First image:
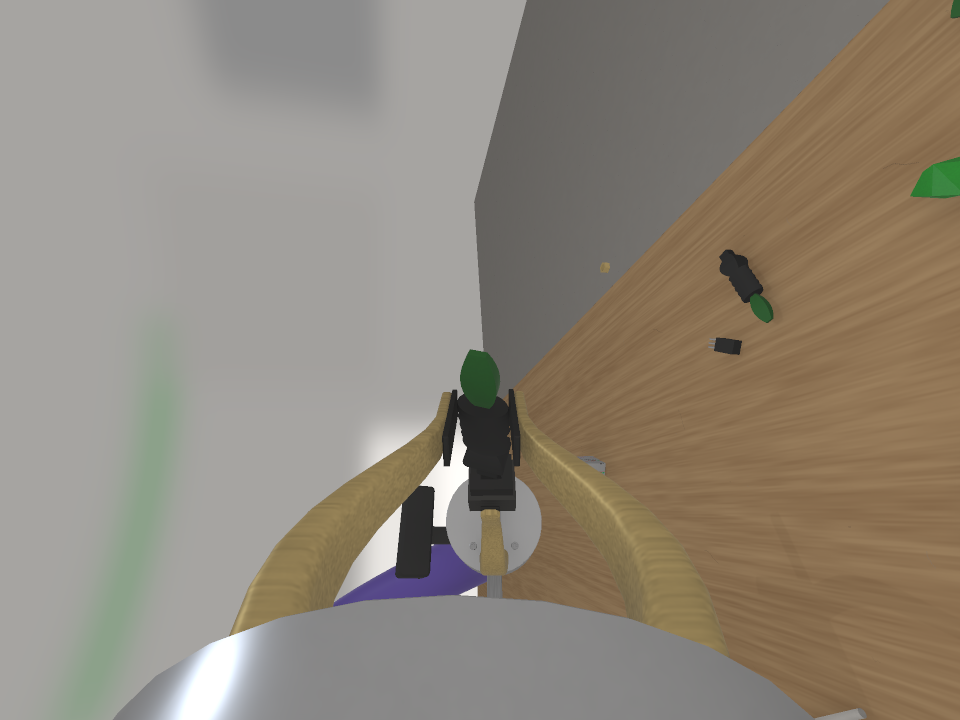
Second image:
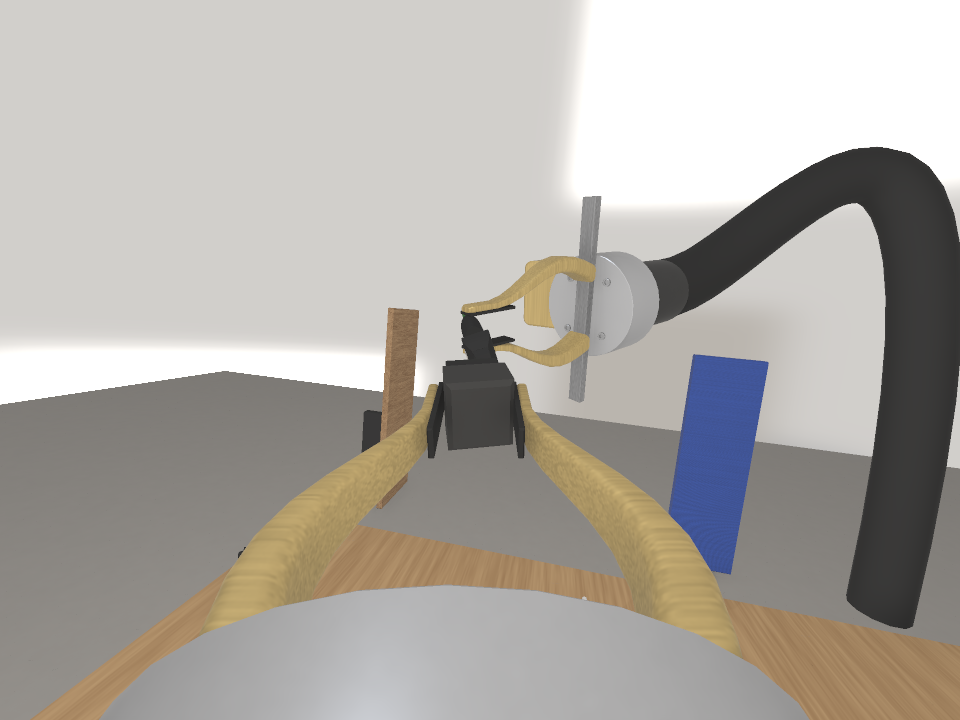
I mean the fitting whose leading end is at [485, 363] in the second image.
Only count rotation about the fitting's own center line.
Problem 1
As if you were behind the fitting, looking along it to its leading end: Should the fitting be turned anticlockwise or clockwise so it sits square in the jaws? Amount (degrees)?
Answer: anticlockwise, 16°

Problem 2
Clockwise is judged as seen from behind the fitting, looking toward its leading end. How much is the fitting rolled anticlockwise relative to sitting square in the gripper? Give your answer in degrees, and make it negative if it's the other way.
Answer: -16

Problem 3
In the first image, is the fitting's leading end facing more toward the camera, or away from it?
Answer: away

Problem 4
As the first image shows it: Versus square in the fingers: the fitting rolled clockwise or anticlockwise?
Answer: clockwise
